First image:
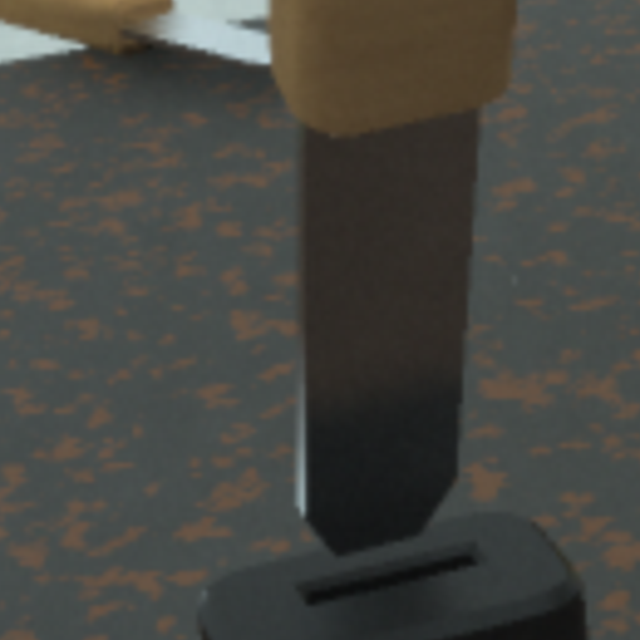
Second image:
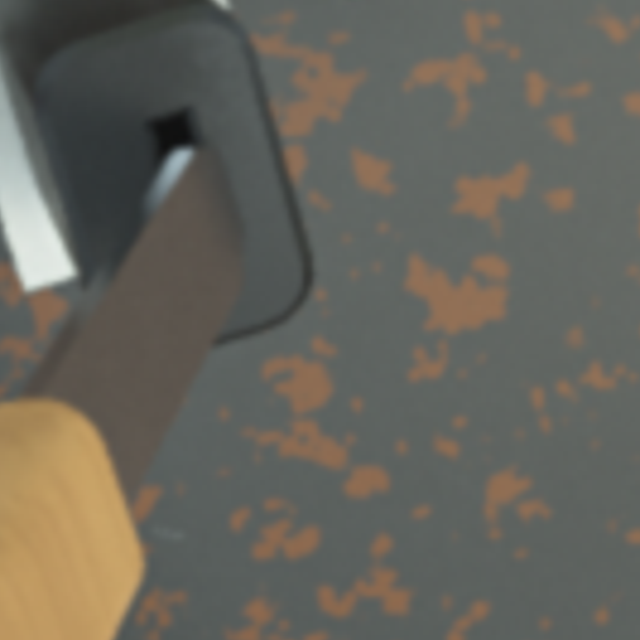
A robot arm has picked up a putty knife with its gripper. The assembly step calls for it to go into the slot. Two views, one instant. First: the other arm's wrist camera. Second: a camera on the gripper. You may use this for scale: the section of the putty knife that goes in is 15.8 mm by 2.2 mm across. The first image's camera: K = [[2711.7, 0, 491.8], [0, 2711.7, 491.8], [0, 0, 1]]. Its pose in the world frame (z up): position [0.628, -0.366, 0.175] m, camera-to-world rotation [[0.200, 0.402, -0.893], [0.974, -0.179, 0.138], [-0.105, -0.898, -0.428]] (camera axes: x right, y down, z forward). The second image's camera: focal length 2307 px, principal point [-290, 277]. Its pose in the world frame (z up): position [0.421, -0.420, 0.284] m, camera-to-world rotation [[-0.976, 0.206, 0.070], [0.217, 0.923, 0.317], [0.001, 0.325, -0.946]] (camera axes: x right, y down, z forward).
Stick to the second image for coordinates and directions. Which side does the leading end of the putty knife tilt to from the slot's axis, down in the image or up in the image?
Up
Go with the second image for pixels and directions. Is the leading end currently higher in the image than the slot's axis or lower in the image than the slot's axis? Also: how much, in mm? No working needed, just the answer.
1.5 mm higher
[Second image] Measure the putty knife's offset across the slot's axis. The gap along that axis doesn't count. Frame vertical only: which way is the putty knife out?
Toward the top
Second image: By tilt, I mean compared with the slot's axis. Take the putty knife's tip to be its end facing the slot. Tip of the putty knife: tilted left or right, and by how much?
Right by 25°
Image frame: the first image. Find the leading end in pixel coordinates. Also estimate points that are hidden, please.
[376, 543]
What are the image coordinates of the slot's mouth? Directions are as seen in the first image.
[391, 573]
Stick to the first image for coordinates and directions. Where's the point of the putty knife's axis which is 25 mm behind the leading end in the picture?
[381, 376]
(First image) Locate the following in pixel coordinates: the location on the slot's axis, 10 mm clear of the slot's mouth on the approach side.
[379, 483]
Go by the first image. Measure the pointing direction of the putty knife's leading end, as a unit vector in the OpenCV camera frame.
[-0.05, 0.64, 0.77]
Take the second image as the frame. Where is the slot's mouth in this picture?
[193, 196]
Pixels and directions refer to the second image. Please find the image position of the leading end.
[227, 188]
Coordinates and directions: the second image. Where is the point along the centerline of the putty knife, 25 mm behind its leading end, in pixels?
[164, 296]
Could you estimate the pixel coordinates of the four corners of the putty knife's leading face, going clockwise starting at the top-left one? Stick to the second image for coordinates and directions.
[209, 150], [219, 148], [244, 226], [234, 228]
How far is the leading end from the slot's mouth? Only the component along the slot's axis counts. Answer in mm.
2.0 mm
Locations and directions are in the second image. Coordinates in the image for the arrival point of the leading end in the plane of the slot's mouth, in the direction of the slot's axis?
[222, 183]
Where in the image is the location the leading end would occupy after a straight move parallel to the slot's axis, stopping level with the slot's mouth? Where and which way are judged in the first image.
[378, 560]
